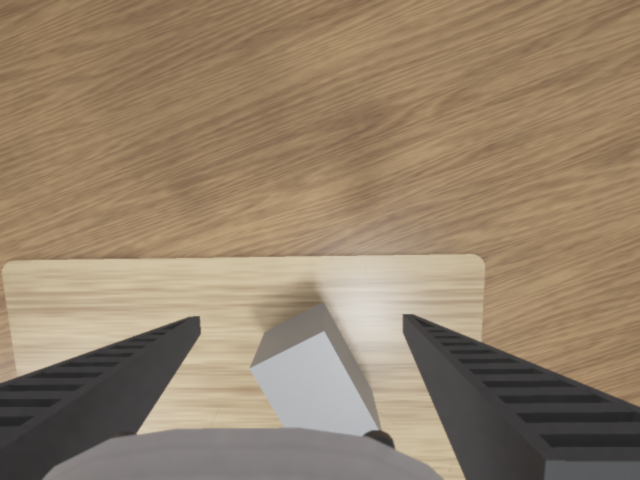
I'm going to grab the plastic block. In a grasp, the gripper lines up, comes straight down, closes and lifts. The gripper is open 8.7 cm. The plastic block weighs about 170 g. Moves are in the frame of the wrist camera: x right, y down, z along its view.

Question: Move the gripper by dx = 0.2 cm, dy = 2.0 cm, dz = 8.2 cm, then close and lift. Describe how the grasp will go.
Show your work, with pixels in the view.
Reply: Open fingertips: [245, 325] and [375, 324]
Their height above the table: 1.5 cm
Way in: clear.
The fingers overlap it by 3.6 cm from their tips.
They meet a corner or a slope.
That's too steep for friction to hold.
Answer: It slips out as the fingers close.

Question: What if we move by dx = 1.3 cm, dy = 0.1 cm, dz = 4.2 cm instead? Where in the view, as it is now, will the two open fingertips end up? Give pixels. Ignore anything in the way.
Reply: [249, 308] and [407, 306]

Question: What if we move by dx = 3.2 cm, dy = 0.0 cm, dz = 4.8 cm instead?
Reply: [285, 304] and [437, 302]

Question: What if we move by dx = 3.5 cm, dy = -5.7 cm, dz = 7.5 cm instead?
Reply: [294, 208] and [429, 206]

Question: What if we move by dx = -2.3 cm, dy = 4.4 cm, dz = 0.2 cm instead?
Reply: [148, 424] and [348, 422]

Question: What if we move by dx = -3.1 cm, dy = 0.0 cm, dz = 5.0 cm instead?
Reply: [177, 303] and [327, 302]

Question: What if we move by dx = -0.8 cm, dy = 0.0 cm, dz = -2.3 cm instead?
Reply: [156, 340] and [394, 338]

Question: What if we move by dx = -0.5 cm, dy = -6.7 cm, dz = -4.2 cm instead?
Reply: [137, 142] and [418, 137]
